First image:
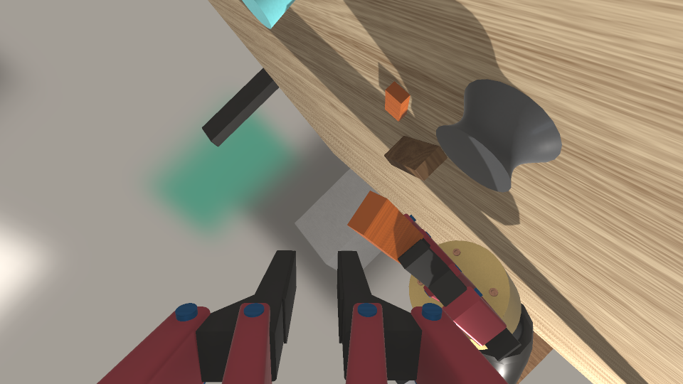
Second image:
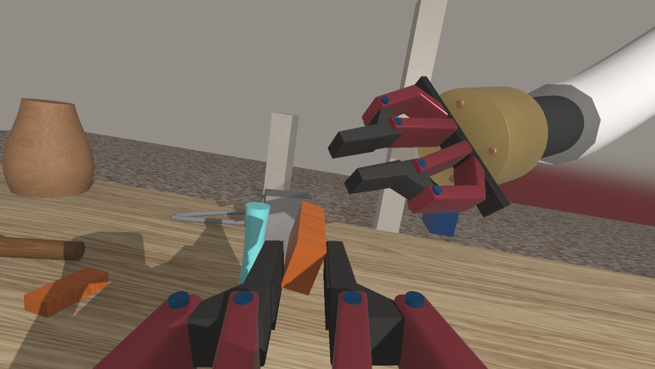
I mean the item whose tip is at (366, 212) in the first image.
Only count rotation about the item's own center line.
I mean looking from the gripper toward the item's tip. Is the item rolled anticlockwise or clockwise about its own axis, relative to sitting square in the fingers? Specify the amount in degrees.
Clockwise, 19 degrees

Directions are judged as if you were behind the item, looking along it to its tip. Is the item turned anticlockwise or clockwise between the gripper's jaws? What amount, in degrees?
Clockwise, 19 degrees

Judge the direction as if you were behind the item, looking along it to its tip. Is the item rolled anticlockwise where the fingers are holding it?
No

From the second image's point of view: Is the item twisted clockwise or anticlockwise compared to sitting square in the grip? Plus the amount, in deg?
Clockwise, 19 degrees
